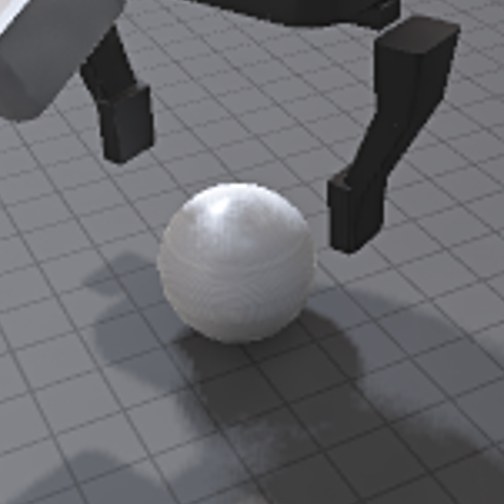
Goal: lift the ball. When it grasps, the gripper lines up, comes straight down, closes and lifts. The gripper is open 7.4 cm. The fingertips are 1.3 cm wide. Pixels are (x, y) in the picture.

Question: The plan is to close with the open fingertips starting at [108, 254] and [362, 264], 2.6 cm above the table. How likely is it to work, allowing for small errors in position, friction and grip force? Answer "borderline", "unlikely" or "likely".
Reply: likely
